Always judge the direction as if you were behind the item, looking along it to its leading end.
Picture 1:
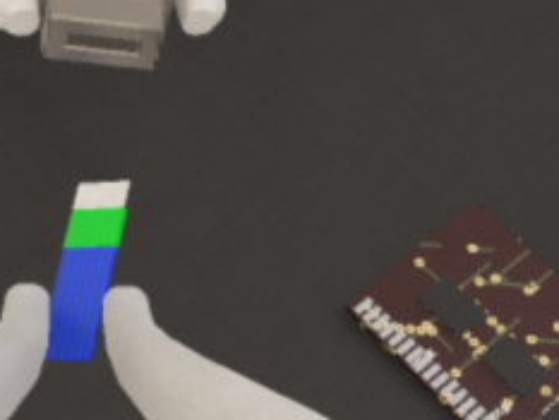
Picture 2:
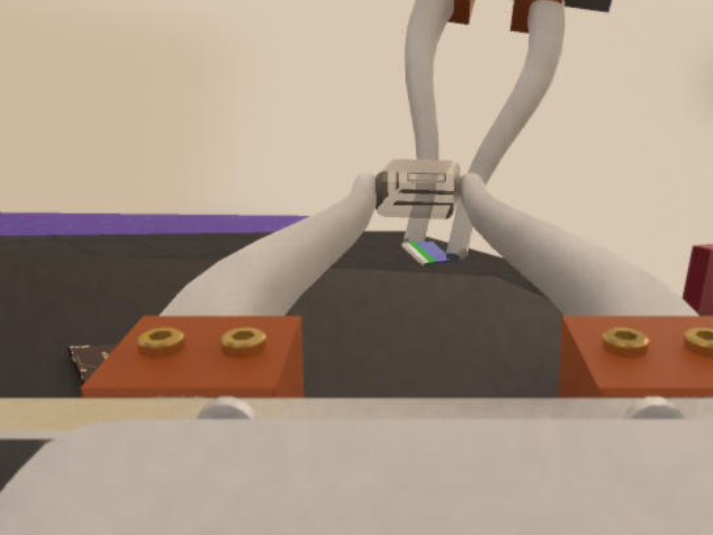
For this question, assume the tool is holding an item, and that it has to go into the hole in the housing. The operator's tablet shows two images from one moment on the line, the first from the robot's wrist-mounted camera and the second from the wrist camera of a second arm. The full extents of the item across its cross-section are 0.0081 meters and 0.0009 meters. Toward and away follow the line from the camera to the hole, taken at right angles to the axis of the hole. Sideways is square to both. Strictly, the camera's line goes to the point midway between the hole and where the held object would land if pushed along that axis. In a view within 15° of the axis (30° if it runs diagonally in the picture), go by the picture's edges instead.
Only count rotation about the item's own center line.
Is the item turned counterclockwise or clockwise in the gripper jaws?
counterclockwise
